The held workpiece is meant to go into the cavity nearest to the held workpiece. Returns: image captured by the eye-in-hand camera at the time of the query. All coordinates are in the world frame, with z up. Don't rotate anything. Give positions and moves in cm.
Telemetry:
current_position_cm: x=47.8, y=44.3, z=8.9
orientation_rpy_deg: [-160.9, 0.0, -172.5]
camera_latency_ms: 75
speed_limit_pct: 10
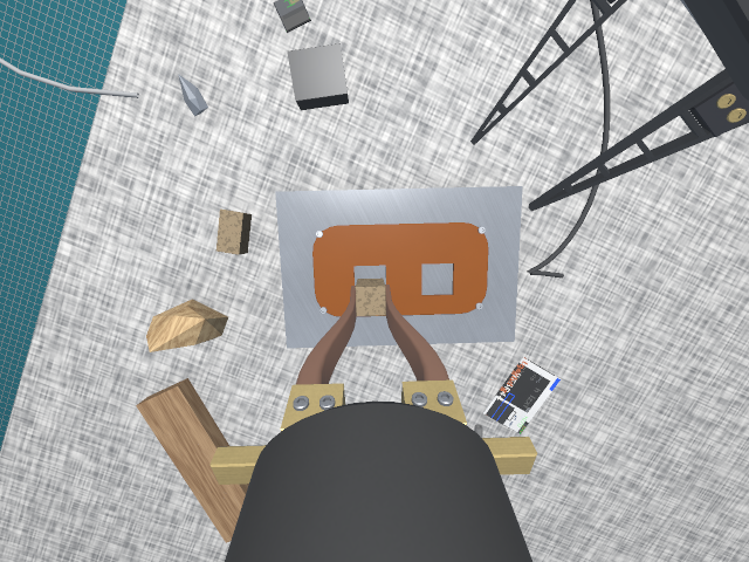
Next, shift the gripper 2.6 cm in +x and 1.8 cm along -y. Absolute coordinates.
x=50.4, y=42.5, z=8.9
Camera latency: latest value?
75 ms
